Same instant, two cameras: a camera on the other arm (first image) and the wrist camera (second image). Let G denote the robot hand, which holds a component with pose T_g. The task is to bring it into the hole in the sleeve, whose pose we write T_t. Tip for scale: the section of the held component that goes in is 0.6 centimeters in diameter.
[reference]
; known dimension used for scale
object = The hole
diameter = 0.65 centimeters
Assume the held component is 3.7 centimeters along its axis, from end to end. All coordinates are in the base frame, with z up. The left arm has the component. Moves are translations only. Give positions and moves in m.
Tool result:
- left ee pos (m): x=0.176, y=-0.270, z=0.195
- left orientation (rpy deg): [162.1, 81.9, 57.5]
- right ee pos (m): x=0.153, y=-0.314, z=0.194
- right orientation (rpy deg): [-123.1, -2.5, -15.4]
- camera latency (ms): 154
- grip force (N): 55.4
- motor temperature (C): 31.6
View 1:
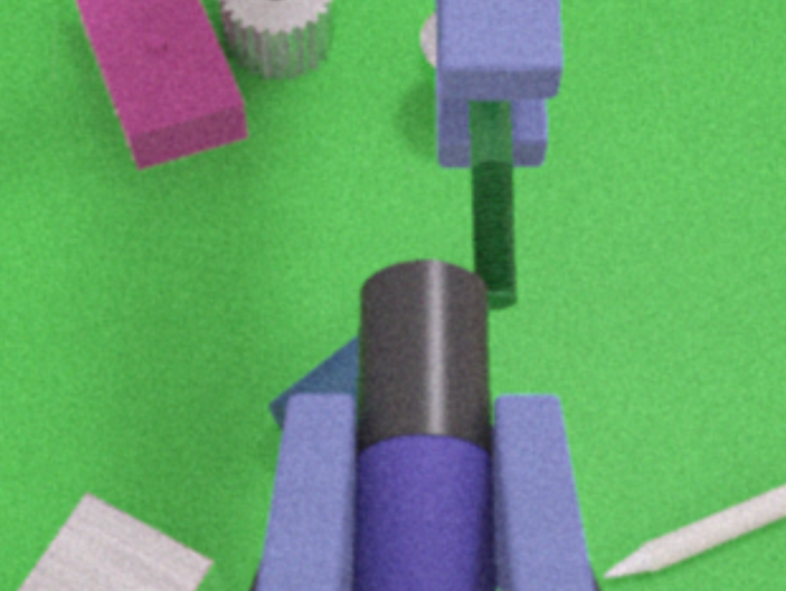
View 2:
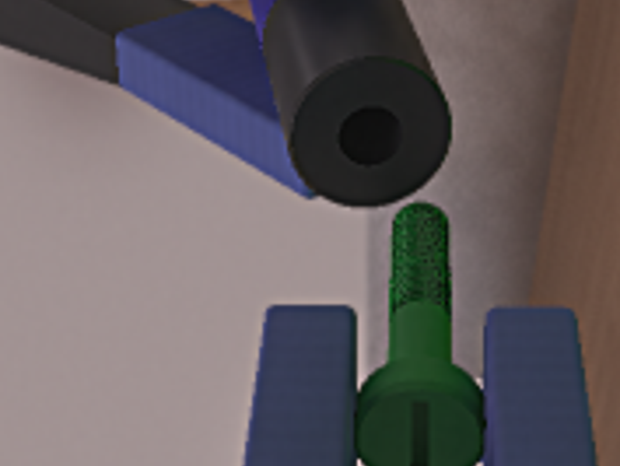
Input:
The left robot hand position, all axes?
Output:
x=0.176, y=-0.270, z=0.195
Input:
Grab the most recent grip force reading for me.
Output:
55.4 N
